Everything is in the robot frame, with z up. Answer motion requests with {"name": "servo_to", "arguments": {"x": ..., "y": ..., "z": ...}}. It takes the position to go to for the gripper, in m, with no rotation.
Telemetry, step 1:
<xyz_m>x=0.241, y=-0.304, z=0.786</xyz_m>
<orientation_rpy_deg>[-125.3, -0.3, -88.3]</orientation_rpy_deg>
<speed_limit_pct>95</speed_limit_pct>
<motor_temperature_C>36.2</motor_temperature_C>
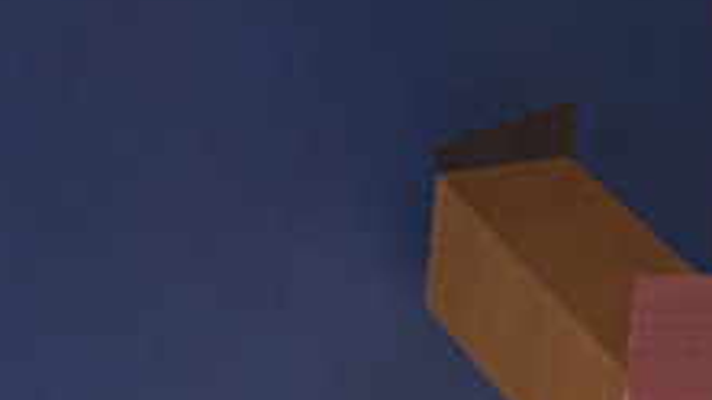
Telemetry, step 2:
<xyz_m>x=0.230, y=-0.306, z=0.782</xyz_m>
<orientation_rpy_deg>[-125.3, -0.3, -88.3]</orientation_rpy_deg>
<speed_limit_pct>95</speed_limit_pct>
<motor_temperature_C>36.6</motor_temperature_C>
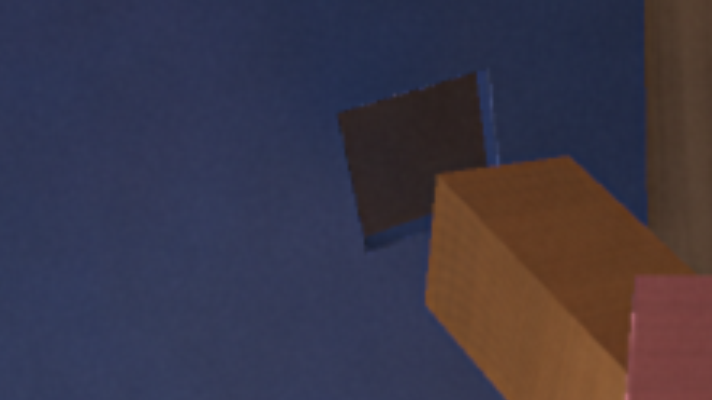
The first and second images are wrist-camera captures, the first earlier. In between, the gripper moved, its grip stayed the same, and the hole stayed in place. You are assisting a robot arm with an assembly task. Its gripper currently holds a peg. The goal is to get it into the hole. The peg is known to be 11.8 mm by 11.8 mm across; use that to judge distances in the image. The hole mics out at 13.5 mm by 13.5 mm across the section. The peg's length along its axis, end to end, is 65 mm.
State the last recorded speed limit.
95%

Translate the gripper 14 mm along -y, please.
{"name": "servo_to", "arguments": {"x": 0.230, "y": -0.320, "z": 0.782}}

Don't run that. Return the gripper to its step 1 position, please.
{"name": "servo_to", "arguments": {"x": 0.241, "y": -0.304, "z": 0.786}}
